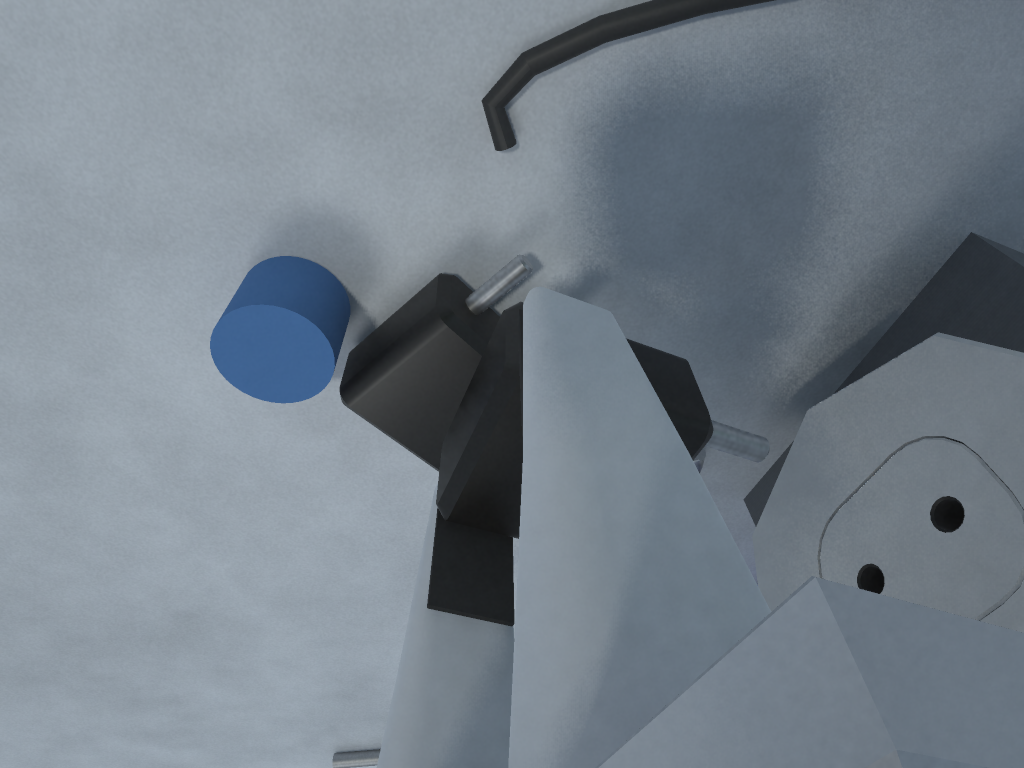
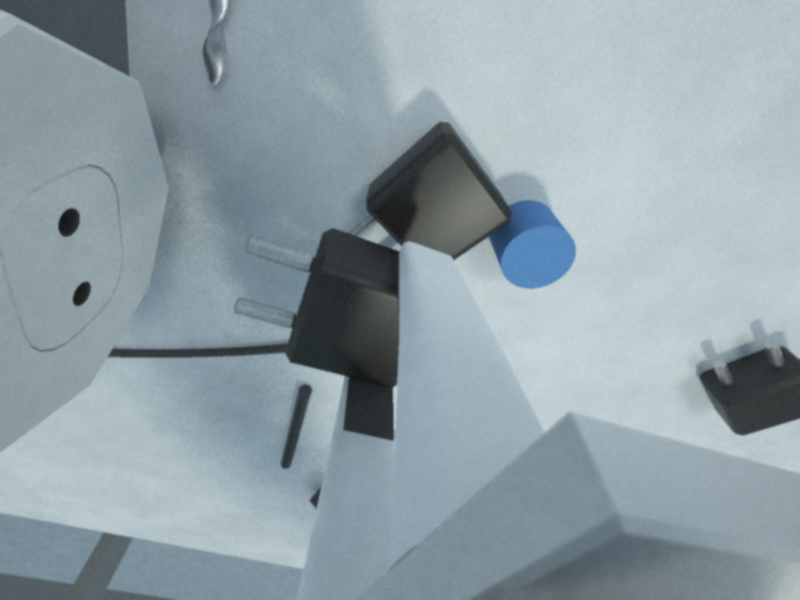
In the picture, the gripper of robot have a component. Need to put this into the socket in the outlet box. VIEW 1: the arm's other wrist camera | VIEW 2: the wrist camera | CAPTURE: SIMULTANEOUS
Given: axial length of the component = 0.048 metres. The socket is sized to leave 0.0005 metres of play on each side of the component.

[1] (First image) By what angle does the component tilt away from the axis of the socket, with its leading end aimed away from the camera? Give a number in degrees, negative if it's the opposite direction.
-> -0.4
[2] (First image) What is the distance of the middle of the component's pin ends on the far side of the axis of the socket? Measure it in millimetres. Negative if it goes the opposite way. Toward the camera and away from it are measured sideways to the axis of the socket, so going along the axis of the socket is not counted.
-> 7.5
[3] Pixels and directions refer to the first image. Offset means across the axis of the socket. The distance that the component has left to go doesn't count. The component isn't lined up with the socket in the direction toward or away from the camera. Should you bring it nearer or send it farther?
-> Nearer
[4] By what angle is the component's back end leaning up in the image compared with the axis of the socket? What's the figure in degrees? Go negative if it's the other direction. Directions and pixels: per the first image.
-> 2.5
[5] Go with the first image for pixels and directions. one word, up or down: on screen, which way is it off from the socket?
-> up
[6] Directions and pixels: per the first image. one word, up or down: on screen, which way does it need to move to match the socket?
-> down
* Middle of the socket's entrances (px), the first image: (906, 549)
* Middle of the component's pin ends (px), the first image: (729, 487)
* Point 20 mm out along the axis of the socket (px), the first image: (813, 526)
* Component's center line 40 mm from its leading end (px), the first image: (517, 424)
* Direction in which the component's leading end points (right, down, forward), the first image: [0.93, 0.29, 0.24]
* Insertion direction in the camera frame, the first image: [0.94, 0.25, 0.25]
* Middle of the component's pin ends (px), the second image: (241, 276)
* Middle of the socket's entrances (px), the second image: (76, 260)
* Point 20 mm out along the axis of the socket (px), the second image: (174, 288)
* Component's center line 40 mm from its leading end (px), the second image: (393, 321)
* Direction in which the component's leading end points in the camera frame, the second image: [-0.93, -0.29, -0.24]
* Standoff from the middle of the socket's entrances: 31.8 mm
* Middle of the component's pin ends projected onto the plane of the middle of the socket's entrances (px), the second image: (98, 233)
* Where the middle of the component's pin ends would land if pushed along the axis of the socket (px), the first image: (874, 523)
